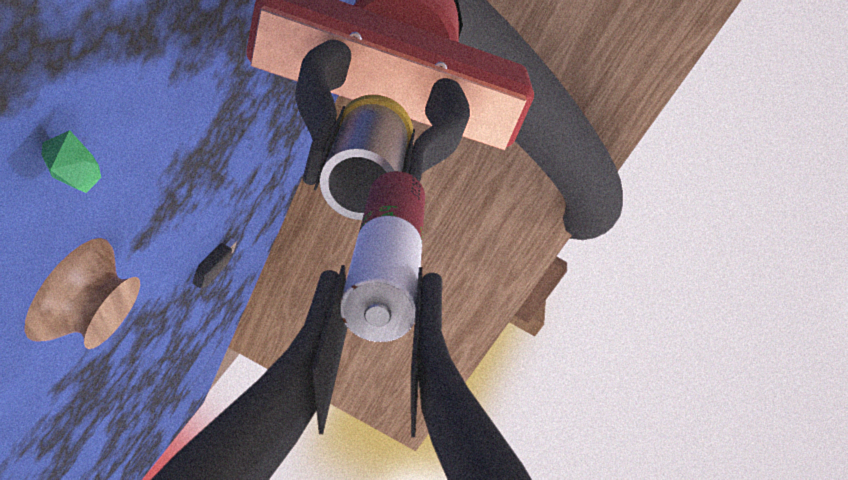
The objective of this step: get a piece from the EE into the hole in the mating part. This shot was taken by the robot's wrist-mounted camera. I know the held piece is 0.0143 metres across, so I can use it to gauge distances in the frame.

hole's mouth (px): (359, 185)
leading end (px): (397, 196)
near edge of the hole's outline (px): (365, 157)
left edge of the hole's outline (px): (328, 178)
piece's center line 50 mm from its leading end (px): (378, 312)
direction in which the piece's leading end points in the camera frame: [0.03, -0.49, 0.87]
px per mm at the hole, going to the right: 3.9
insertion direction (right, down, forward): [0.05, -0.53, 0.84]
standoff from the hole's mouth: 4.3 mm
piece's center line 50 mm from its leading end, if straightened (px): (375, 323)
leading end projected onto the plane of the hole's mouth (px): (398, 188)
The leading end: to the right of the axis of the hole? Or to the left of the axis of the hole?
right
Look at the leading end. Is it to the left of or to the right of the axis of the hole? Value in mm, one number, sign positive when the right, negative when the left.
10.0
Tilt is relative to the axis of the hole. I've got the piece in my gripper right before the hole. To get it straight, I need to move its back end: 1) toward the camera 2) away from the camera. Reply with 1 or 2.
2
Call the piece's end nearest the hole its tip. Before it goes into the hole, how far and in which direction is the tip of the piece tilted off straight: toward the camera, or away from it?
3° away from the camera
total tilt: 3°
